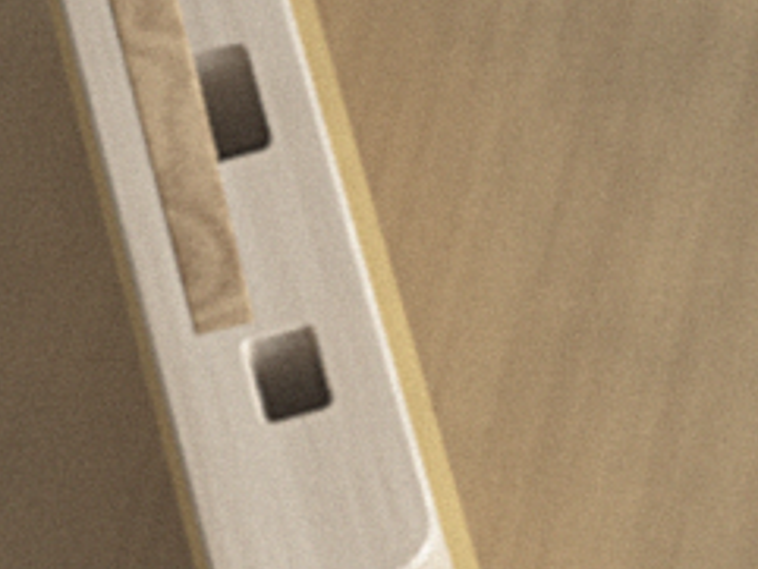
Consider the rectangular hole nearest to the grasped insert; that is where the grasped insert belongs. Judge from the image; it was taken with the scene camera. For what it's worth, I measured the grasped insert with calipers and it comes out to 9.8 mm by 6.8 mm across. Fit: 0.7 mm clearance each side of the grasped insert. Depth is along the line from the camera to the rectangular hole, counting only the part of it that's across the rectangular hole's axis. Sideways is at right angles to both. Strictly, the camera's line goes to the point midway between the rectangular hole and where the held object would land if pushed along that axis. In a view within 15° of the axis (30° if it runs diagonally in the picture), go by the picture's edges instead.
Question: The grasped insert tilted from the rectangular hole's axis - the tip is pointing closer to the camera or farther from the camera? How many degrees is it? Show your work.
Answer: If it were straight, the grasped insert would be seen about 30° from end-on
It's seen about 36° from end-on
Its upper end leans 36 - 30 = 6° farther from the camera, so its tip points closer to the camera
Answer: 6° closer
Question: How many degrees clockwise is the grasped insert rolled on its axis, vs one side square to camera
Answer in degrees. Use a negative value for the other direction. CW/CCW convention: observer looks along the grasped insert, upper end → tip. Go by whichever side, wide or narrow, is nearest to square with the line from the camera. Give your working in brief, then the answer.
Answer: Across its tip, its midline runs from (186, 302) to (245, 287)
Square to the camera, that would run from (185, 301) to (246, 287)
So it's rolled about 1° counterclockwise
Answer: -1
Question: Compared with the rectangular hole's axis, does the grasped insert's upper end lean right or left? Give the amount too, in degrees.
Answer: 4° right
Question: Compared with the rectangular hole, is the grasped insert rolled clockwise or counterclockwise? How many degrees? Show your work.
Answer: Across its tip, its midline runs from (186, 302) to (245, 287)
Matched to the rectangular hole, that would run from (186, 302) to (245, 287)
So it's rolled about 0°
Answer: 0°
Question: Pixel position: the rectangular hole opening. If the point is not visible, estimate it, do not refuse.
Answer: (287, 373)
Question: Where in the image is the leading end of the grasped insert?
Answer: (216, 294)
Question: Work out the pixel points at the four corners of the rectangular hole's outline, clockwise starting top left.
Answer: (242, 342), (310, 323), (333, 405), (264, 424)
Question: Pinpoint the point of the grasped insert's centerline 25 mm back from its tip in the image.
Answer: (182, 159)
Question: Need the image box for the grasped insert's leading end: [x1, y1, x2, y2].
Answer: [176, 253, 255, 336]
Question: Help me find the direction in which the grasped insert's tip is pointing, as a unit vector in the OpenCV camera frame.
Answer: [-0.03, 0.54, 0.84]
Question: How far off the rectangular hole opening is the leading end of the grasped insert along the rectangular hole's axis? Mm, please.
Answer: 21.9 mm
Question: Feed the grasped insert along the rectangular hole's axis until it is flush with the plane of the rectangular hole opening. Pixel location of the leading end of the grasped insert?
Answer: (248, 383)
